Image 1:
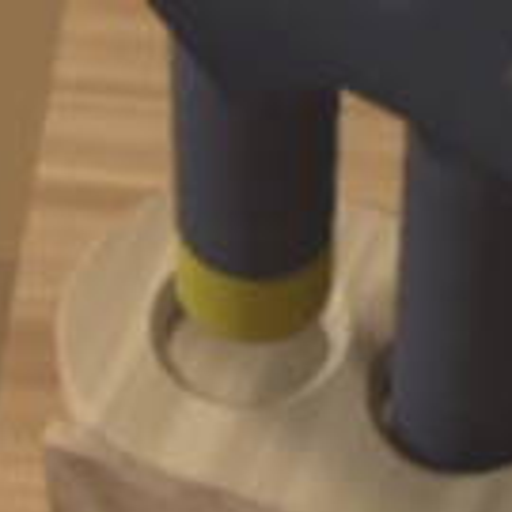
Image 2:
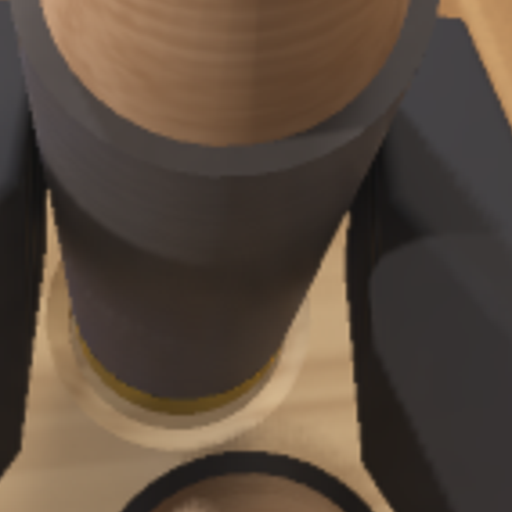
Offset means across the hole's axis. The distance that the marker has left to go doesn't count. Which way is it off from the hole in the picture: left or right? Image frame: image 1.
Right
